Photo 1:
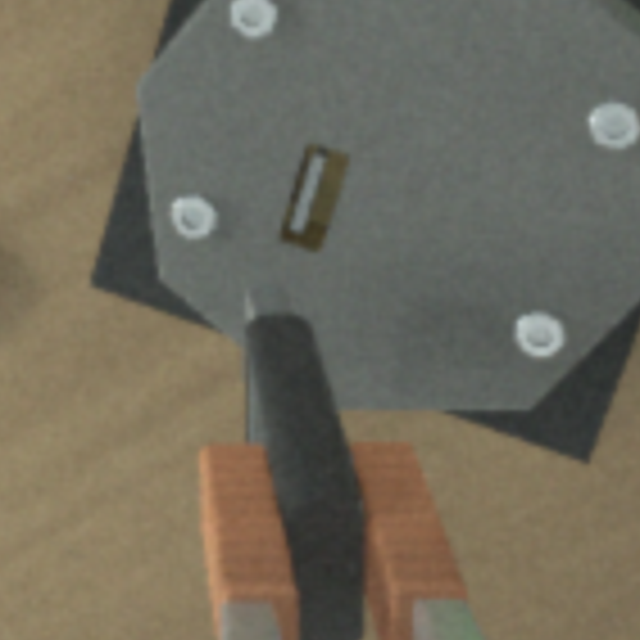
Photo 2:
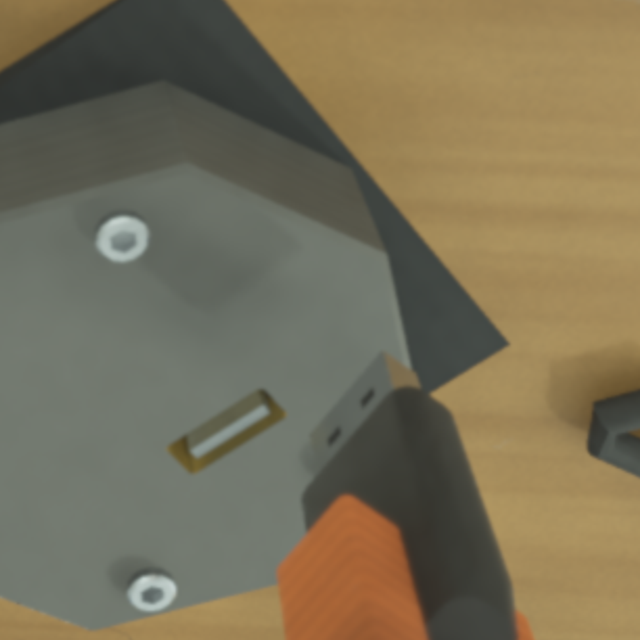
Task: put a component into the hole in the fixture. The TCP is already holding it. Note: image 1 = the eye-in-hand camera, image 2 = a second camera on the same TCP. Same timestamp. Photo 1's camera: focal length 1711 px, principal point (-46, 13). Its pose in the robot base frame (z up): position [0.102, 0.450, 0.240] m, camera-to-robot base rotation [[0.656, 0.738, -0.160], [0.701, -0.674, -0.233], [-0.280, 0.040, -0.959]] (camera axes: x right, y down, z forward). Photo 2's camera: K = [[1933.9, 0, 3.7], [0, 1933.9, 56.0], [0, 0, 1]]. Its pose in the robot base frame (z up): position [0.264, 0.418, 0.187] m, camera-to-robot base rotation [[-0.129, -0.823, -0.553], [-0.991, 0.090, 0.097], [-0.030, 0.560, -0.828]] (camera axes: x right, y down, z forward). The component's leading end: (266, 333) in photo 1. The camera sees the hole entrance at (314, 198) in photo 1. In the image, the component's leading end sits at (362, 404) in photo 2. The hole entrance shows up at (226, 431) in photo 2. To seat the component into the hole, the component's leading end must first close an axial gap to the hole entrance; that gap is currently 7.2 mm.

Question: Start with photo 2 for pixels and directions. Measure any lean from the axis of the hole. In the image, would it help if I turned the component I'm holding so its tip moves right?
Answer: No
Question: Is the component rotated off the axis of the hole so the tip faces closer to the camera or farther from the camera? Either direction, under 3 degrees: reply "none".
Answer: Farther
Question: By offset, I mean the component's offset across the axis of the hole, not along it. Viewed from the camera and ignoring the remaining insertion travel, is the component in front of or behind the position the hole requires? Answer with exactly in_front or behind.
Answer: in_front
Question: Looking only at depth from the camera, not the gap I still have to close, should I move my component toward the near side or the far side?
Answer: Toward the far side.
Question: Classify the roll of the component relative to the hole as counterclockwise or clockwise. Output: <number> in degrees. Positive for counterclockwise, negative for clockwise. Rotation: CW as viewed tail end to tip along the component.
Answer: 17
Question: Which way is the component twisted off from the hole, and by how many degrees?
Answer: Counterclockwise, 17°
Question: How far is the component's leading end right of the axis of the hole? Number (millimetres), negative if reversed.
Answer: 14.3
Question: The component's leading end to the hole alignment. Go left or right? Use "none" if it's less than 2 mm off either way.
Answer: Left
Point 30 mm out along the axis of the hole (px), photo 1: (279, 276)
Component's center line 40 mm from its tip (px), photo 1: (313, 527)
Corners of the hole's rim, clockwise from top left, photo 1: (307, 141), (352, 155), (320, 254), (277, 239)
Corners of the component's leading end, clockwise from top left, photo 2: (382, 348), (417, 373), (343, 458), (308, 434)
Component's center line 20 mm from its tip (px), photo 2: (387, 501)
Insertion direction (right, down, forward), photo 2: [-0.07, -0.49, 0.87]
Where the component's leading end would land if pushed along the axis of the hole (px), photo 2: (346, 359)
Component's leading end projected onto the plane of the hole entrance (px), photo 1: (274, 312)
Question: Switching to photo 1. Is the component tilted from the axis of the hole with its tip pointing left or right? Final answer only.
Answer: Left
